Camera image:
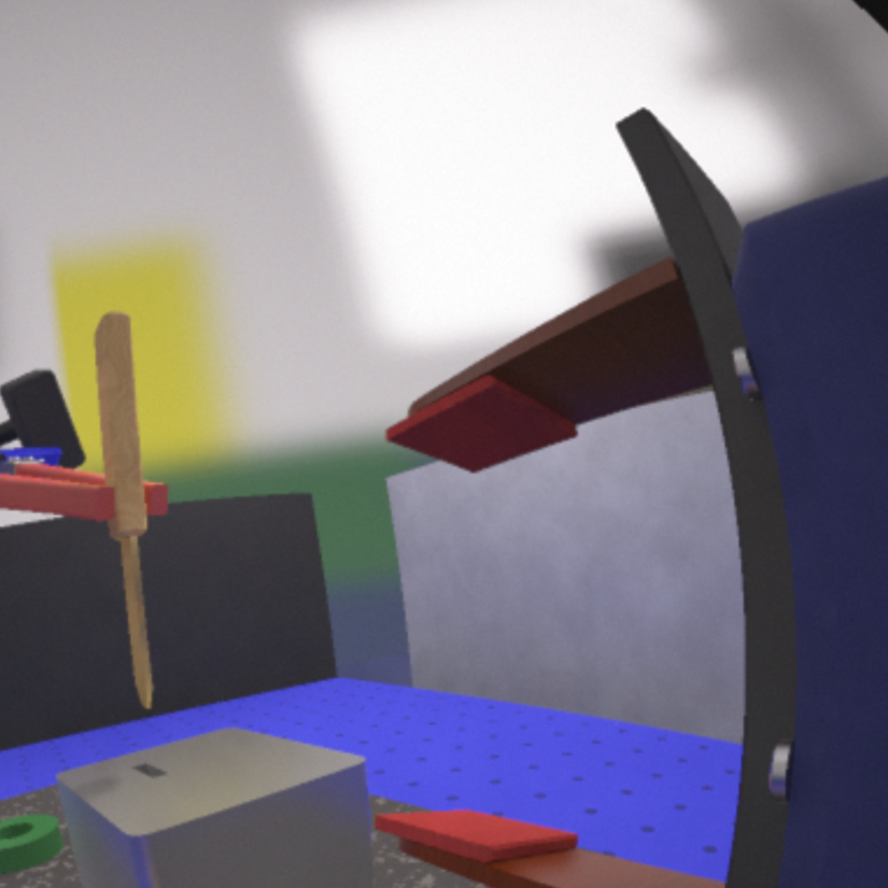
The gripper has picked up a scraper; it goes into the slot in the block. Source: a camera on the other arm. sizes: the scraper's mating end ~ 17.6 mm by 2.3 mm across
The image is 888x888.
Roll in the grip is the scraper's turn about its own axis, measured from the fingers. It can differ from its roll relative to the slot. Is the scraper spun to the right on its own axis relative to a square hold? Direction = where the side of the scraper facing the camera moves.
no
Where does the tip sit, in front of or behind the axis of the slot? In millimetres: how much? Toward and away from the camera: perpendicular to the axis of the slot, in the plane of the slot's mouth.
Hard to tell from this view: somewhere between 3.0 mm in front and 11.0 mm behind. A closer look or another angle would help.
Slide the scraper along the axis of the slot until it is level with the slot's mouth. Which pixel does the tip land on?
(156, 764)
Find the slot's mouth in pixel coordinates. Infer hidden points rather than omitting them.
(149, 770)
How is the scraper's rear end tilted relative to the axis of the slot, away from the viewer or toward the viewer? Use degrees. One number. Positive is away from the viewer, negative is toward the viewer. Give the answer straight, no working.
-4
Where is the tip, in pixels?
(145, 706)
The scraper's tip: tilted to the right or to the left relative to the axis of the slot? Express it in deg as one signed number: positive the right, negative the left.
-3
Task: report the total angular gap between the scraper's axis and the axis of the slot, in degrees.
5
